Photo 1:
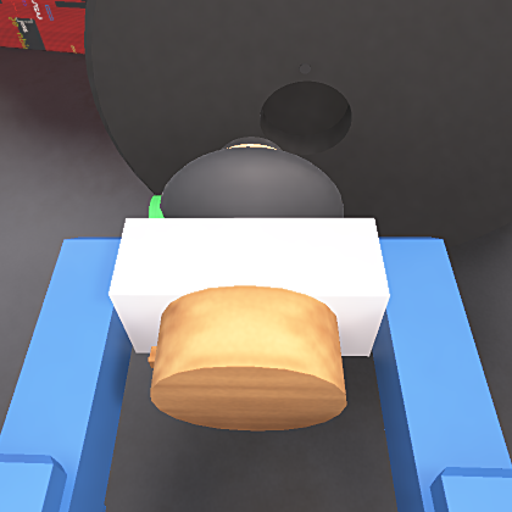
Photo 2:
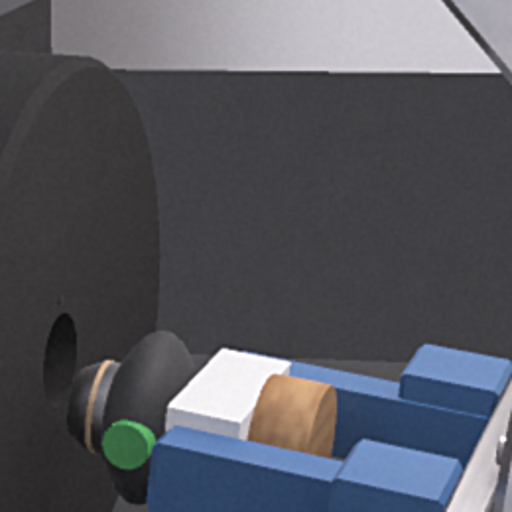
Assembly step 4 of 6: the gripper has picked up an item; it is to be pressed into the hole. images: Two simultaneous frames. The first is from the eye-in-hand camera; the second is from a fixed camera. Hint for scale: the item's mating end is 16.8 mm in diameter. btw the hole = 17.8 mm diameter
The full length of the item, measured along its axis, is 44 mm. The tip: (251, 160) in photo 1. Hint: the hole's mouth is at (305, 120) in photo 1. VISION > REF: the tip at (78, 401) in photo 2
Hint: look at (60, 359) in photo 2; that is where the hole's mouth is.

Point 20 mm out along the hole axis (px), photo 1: (308, 192)
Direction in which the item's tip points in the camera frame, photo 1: [0.04, -0.72, 0.69]
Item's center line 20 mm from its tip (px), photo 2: (185, 425)
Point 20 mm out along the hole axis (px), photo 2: (163, 373)
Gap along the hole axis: 7.4 mm
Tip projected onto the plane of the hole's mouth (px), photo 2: (40, 396)
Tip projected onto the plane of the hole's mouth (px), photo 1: (253, 136)
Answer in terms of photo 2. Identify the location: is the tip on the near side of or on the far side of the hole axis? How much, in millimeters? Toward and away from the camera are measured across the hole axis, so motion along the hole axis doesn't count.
8.3 mm to the near side
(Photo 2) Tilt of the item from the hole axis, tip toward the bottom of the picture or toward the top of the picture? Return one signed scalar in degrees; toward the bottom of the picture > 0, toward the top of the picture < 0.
-4.0
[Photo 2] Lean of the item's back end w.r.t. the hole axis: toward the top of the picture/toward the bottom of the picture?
Down
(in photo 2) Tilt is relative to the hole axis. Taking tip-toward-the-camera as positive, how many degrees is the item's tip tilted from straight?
4.0 degrees
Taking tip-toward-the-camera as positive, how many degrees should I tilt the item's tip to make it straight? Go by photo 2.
-4.0 degrees
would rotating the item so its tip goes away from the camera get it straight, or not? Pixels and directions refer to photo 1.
yes
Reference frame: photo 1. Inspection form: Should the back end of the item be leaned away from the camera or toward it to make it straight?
The back end should be leaned 5.0° toward the camera.
